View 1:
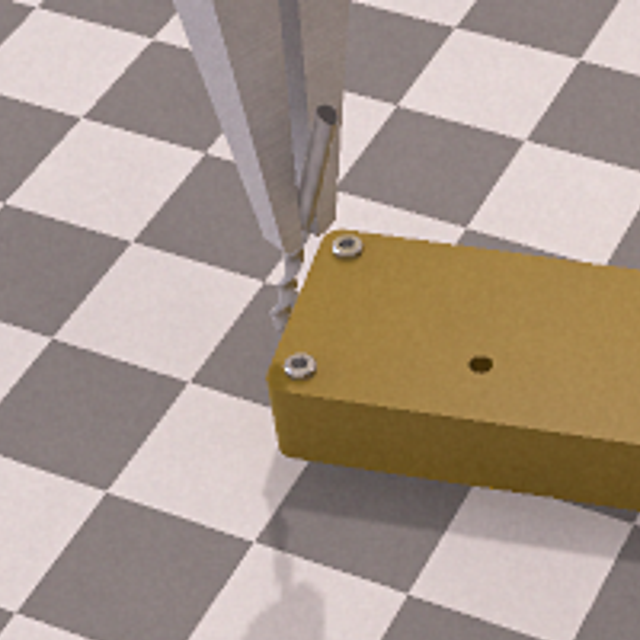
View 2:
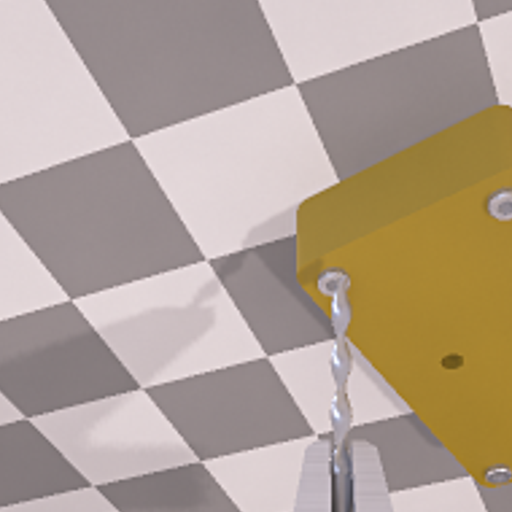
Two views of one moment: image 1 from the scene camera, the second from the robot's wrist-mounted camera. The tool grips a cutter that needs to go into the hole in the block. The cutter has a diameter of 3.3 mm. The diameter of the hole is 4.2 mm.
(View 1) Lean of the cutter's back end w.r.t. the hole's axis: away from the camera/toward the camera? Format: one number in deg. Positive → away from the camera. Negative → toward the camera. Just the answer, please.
-18
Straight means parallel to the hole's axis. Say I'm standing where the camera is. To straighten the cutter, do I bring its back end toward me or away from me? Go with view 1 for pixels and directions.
Away
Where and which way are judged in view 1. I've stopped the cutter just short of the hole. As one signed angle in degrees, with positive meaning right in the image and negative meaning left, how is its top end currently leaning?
13°
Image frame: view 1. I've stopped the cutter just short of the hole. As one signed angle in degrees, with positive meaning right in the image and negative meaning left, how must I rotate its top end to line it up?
-13°
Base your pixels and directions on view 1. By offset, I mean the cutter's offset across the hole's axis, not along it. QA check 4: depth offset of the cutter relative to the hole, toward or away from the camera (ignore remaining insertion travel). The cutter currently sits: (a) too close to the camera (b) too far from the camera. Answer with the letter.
b
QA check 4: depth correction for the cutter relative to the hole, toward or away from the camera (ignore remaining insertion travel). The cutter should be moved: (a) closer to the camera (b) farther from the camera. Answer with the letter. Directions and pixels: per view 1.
a
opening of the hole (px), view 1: [480, 364]
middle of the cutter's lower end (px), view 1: [277, 323]
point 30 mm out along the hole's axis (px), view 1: [474, 222]
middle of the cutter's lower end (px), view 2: [341, 279]
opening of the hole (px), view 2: [452, 361]
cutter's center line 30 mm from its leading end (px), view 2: [341, 465]
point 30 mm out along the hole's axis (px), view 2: [470, 500]
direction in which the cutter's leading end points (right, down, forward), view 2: [0.02, -0.95, 0.31]
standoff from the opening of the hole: 6.1 mm
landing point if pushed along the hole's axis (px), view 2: [340, 252]
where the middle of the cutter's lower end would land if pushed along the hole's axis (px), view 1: [282, 350]
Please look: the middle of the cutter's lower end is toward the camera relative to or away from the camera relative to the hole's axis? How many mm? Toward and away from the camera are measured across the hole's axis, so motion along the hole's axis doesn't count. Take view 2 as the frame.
toward, 29.7 mm
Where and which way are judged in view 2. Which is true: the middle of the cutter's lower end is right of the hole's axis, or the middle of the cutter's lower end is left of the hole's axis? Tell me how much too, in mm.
left, 17.4 mm
